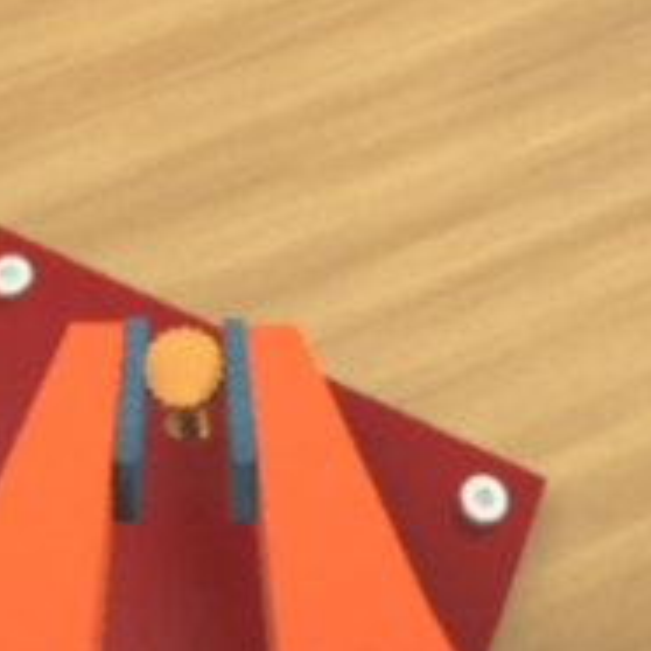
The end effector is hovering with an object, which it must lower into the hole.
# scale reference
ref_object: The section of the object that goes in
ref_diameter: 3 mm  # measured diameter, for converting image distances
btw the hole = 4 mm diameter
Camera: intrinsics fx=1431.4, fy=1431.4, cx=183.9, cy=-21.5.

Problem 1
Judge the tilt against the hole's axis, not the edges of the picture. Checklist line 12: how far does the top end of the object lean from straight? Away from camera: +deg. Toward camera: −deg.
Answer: -3°

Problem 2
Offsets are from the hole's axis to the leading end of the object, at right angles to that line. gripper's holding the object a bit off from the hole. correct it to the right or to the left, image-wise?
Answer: to the left

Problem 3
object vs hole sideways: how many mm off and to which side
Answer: 1.1 mm, right

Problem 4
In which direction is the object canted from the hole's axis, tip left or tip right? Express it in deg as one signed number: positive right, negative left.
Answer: 3

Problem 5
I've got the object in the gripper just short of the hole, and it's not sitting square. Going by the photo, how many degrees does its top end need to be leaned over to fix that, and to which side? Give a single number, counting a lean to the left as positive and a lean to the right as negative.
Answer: -3°

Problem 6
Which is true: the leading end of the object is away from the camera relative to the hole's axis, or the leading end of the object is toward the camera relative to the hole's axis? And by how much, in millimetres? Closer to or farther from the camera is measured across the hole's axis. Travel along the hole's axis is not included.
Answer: 5.3 mm toward

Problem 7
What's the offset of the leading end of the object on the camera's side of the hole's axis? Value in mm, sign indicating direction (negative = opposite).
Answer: 5.3
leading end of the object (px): x=193, y=429
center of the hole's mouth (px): x=182, y=419
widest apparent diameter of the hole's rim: 37 px
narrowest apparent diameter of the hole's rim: 36 px
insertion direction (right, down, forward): [0.00, 0.60, 0.80]
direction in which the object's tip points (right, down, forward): [0.05, 0.55, 0.83]
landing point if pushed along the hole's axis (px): x=193, y=467
